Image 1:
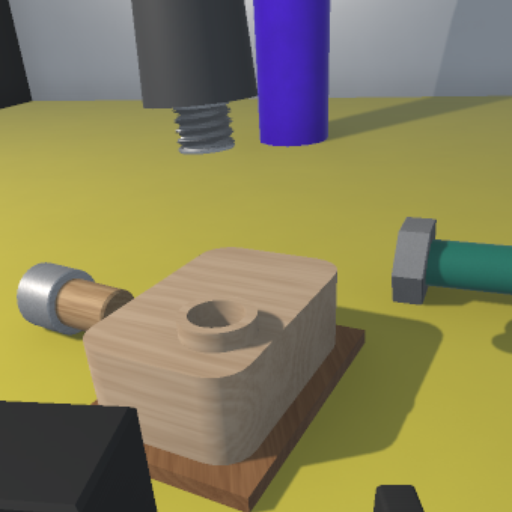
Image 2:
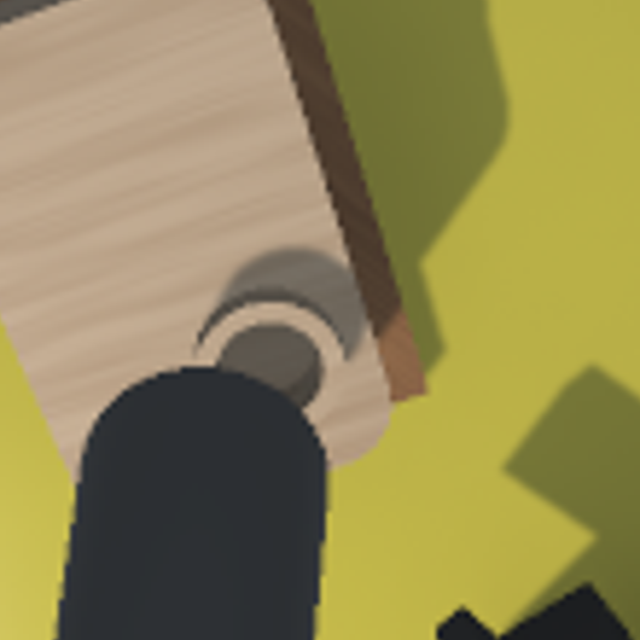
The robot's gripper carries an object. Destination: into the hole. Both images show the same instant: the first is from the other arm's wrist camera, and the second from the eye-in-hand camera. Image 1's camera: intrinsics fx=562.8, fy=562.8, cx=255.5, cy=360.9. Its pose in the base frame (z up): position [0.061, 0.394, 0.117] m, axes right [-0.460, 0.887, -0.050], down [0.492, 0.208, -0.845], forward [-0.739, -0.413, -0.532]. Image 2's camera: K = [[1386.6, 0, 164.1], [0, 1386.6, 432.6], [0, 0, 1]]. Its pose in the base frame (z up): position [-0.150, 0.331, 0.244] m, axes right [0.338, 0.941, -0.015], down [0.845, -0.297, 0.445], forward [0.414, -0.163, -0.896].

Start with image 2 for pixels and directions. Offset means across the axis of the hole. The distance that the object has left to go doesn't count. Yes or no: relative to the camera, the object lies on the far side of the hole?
No
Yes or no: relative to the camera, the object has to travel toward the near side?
No
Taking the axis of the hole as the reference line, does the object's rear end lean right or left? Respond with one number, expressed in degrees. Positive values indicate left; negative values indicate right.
4
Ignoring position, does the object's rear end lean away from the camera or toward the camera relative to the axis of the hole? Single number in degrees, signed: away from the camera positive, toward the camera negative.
-1
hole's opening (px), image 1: (216, 313)
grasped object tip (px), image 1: (207, 149)
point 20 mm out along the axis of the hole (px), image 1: (210, 247)
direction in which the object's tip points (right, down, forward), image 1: [0.09, 0.87, 0.49]
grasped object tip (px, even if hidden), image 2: (209, 436)
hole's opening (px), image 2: (269, 373)
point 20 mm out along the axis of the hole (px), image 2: (277, 428)
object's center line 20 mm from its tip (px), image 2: (199, 513)
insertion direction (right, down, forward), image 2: [0.01, -0.44, 0.90]
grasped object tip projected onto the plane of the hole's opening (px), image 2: (205, 314)
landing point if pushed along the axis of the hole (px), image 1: (220, 292)
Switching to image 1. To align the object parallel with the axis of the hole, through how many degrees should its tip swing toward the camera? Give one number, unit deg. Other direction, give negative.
-3
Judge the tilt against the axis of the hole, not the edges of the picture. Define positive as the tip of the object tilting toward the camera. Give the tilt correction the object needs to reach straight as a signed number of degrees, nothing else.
-3
